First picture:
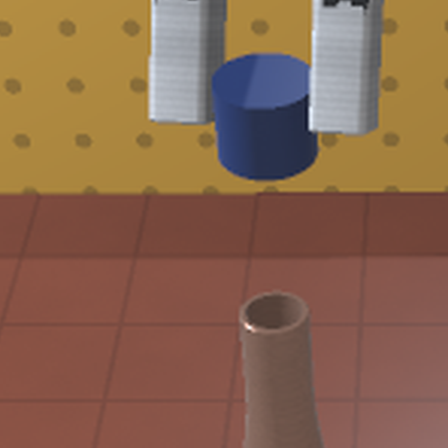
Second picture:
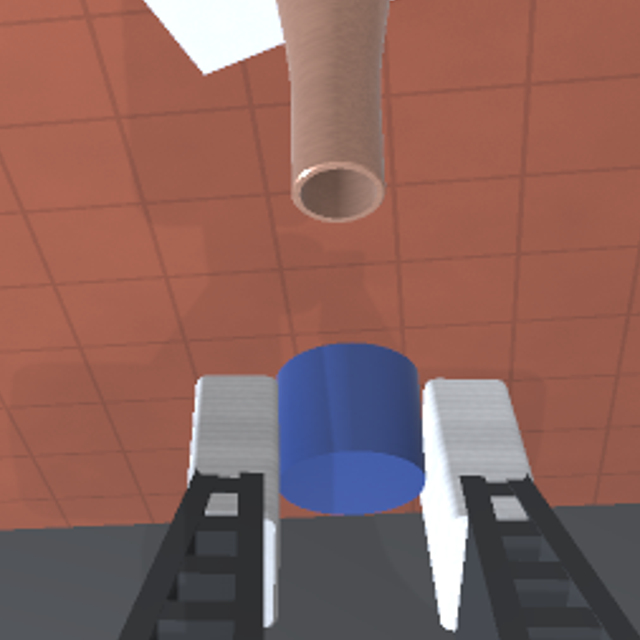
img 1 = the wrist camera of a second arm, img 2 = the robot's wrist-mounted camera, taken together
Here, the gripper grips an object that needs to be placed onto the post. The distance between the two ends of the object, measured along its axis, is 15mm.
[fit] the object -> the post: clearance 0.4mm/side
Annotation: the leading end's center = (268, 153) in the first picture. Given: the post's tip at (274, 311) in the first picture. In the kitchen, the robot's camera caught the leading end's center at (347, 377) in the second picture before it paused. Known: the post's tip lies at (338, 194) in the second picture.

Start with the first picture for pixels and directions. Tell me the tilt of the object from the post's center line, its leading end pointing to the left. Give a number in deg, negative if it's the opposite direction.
+0.2
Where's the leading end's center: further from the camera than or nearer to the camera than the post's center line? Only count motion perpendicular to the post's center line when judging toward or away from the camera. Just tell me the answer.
Further
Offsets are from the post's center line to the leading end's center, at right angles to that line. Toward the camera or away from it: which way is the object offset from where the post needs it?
Away
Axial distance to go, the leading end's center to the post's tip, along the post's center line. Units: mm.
32.0 mm
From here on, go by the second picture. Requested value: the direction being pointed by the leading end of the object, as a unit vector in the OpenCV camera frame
[0.01, -0.86, 0.52]
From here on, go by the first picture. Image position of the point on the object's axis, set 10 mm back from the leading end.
(265, 103)
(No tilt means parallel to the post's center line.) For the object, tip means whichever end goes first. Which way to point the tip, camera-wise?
Toward the camera.
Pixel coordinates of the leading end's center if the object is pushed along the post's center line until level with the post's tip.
(278, 303)
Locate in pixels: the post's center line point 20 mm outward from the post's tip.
(267, 219)
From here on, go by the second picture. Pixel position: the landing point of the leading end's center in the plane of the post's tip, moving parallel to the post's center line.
(341, 181)
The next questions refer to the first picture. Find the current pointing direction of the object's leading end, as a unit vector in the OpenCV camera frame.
[0.01, 0.73, 0.68]
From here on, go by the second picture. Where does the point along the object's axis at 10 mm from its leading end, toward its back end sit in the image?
(350, 449)
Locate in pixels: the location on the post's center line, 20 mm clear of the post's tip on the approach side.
(341, 311)
